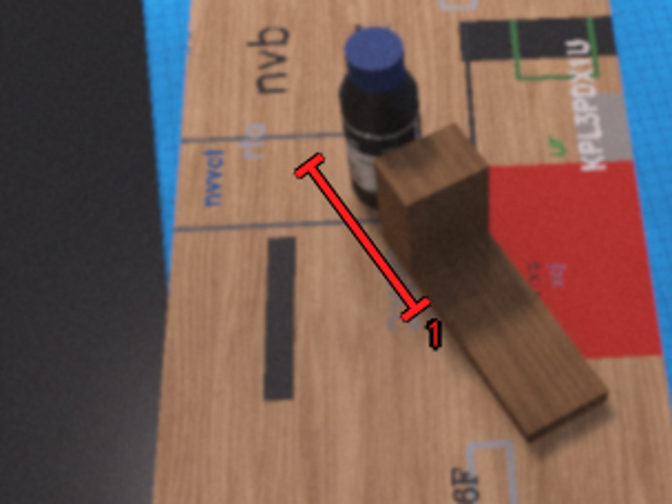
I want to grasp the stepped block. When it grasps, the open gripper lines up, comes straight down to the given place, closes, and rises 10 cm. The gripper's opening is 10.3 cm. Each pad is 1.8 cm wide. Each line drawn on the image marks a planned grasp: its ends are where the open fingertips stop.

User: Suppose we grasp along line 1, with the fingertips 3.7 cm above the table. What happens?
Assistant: The fingers miss it, and close on air.
